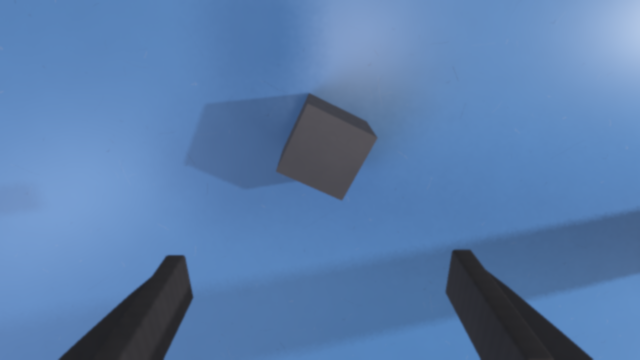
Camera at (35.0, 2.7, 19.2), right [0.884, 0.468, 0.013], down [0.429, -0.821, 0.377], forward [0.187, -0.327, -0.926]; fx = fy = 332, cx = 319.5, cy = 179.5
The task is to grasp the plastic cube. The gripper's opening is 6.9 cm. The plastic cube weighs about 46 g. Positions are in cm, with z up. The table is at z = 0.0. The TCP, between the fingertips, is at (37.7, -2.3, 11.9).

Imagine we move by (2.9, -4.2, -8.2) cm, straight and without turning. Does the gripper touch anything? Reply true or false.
false

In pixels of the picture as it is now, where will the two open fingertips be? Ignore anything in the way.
(266, 255) and (391, 253)

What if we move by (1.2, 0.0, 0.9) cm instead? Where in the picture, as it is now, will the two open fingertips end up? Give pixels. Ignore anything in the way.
(223, 317) and (499, 311)

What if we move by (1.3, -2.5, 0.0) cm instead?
(202, 353) and (433, 348)

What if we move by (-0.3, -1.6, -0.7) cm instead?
(171, 298) and (400, 293)

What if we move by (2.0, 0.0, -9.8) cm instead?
(286, 175) and (411, 172)

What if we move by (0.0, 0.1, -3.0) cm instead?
(220, 218) and (417, 214)

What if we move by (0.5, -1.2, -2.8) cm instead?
(219, 257) and (411, 253)

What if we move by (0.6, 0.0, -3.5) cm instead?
(238, 220) and (424, 216)

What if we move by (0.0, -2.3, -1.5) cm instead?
(182, 297) and (390, 292)
